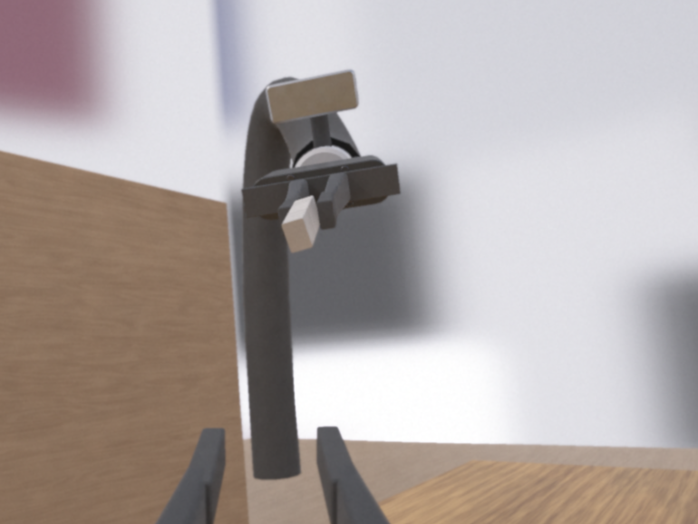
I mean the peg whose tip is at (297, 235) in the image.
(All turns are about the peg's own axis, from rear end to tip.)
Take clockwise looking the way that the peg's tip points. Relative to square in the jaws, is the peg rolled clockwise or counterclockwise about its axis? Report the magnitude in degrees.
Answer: 9° clockwise
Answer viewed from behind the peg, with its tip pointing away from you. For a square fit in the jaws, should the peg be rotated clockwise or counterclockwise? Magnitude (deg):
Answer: 9° counterclockwise
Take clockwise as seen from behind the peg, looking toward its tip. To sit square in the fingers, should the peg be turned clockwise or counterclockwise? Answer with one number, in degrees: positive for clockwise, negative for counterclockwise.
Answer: -9
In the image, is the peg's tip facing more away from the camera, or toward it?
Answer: toward
